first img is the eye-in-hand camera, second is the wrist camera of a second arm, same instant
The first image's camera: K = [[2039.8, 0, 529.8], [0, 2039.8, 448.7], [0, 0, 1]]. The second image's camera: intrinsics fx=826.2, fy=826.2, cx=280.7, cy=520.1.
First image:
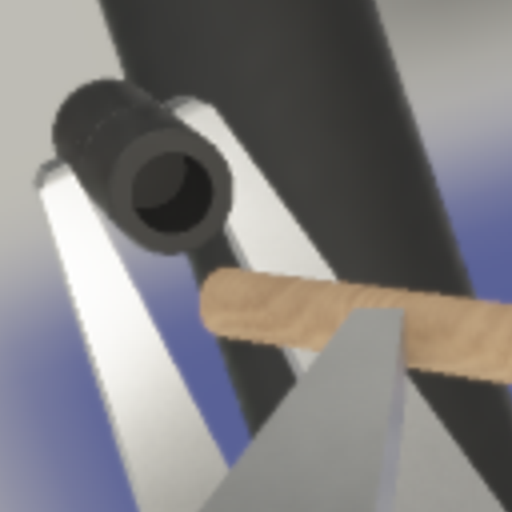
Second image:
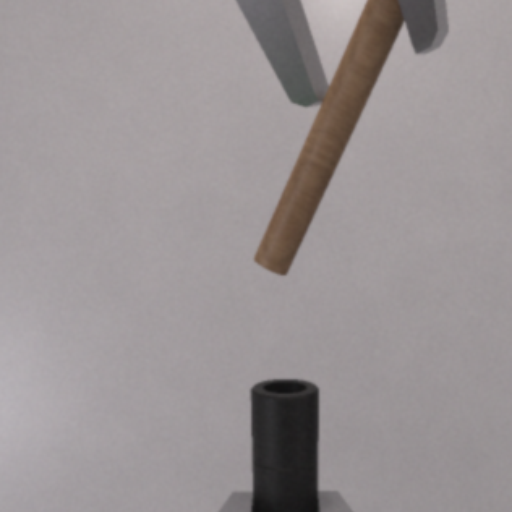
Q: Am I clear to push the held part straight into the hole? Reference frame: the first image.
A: Not yet. Tilt the held part's rear end 25 degrees to the left and 5 degrees toward the bottom of the picture, pivoting on its leading end. Move the held part 5.2 mm toward the top of the picture. Then slide it straight in.

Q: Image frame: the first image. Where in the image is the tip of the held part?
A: x=226, y=301

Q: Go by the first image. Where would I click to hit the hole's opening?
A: x=172, y=193

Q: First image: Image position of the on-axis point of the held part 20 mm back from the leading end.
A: x=384, y=325

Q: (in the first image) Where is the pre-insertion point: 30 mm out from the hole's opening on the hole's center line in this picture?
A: x=252, y=266

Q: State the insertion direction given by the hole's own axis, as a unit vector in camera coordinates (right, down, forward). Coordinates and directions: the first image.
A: [-0.37, -0.31, 0.88]

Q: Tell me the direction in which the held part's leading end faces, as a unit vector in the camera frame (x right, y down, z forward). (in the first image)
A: [-0.73, -0.14, 0.67]

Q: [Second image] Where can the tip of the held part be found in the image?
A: x=270, y=266

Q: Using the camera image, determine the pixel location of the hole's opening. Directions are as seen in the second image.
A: x=284, y=387

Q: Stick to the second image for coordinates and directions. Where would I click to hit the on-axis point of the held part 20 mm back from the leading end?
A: x=325, y=144

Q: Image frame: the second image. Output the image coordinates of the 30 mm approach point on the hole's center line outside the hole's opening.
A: x=284, y=207

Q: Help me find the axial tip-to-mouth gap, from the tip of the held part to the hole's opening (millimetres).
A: 21.4

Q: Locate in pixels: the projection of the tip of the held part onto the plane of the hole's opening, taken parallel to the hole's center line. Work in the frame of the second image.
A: x=271, y=395

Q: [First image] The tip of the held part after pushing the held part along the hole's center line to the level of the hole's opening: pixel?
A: x=172, y=246

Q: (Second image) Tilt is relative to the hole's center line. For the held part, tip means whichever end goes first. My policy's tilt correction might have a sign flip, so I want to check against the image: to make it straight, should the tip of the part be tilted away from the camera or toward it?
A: The tip should be tilted toward the camera.

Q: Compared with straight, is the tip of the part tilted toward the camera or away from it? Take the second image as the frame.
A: The tip is tilted 6° away from the camera.
